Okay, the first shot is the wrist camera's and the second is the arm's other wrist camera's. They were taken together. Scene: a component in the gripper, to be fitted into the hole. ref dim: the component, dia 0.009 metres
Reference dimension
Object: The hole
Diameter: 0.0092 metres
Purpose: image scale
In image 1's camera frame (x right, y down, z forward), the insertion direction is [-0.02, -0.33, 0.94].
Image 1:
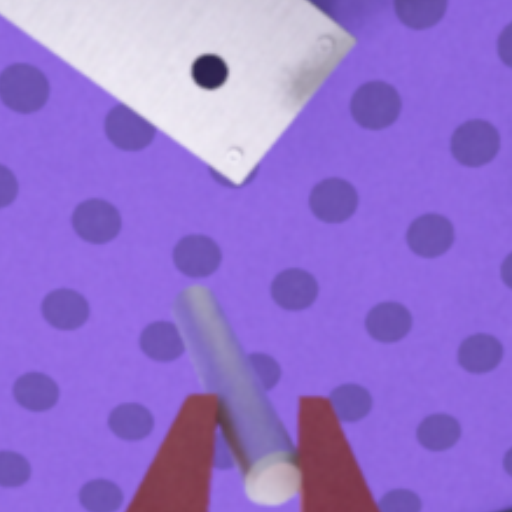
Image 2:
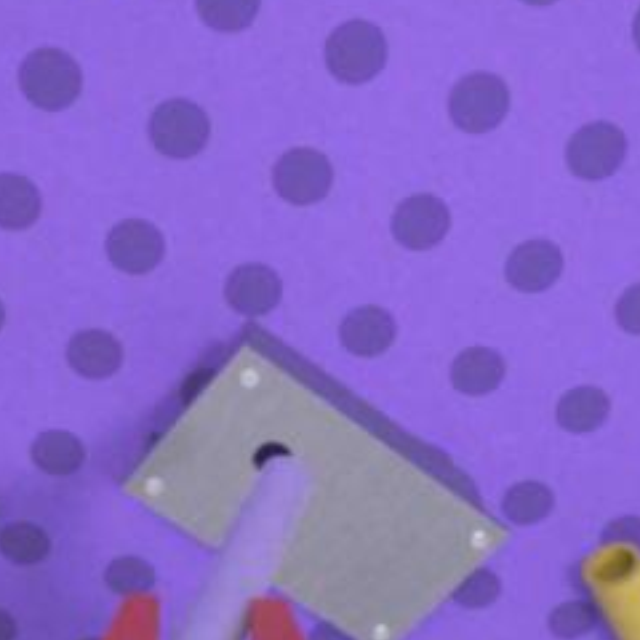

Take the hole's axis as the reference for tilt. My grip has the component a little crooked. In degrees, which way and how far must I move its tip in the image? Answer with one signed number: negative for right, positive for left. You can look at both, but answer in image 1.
-17°
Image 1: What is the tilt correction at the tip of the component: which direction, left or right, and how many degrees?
Right, 17°
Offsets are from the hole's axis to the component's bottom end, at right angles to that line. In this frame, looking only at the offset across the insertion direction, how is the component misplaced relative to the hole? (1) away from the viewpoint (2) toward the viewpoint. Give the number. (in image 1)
1
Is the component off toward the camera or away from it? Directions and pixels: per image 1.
away
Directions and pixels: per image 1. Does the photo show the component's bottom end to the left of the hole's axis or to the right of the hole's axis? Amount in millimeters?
7.2 mm right
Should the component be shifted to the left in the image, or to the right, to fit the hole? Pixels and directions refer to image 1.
It should be shifted to the left.
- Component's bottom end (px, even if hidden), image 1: (193, 304)
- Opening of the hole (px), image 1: (209, 71)
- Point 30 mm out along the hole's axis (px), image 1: (199, 106)
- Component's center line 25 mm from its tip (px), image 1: (225, 372)
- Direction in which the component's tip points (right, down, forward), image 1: [-0.32, -0.32, 0.89]
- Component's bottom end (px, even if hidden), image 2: (287, 476)
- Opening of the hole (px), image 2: (272, 459)
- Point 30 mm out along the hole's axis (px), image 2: (277, 536)
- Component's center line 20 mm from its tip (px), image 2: (254, 543)
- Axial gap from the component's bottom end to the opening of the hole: 57.5 mm
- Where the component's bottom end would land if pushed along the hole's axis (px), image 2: (274, 333)
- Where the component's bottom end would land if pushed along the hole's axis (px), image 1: (212, 194)
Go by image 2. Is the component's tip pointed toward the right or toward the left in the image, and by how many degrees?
Toward the right, 17°
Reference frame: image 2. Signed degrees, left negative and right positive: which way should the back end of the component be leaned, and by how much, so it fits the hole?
+17°
